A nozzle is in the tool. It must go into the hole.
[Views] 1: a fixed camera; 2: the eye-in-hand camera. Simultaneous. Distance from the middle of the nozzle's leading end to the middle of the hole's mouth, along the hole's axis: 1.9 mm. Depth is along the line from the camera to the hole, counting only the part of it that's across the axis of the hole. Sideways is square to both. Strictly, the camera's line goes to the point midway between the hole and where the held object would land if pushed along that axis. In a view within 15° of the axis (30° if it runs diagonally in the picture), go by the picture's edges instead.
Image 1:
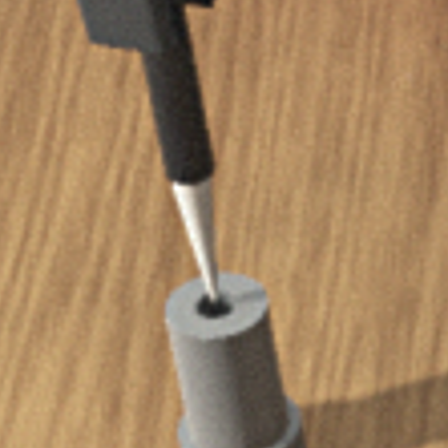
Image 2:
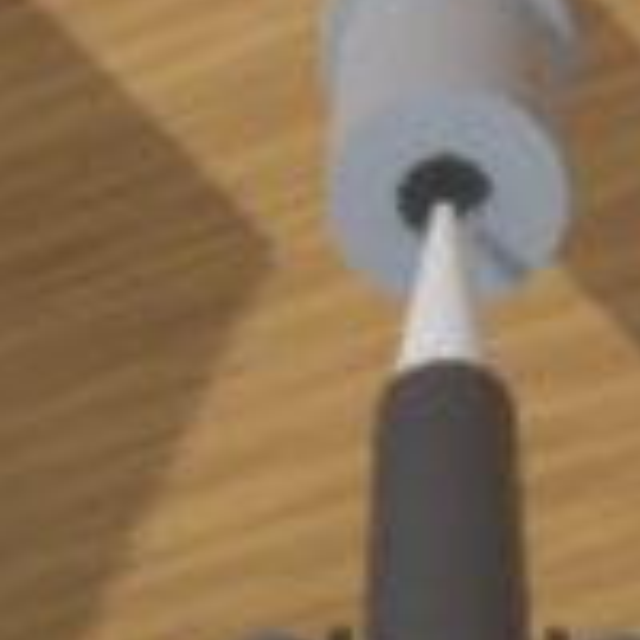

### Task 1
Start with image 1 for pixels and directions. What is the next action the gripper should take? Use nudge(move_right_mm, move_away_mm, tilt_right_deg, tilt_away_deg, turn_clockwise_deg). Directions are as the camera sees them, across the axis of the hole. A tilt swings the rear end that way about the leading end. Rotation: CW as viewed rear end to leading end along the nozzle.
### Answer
nudge(-0.1, 0.1, 0, 0, 0)
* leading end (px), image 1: [215, 297]
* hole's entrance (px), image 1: [216, 305]
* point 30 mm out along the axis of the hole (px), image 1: [190, 172]
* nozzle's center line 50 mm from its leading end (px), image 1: [170, 70]
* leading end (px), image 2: [445, 212]
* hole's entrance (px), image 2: [446, 200]
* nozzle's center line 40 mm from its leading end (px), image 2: [446, 527]
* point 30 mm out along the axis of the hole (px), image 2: [445, 414]
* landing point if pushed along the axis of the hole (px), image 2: [445, 201]
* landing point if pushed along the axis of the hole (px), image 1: [216, 305]
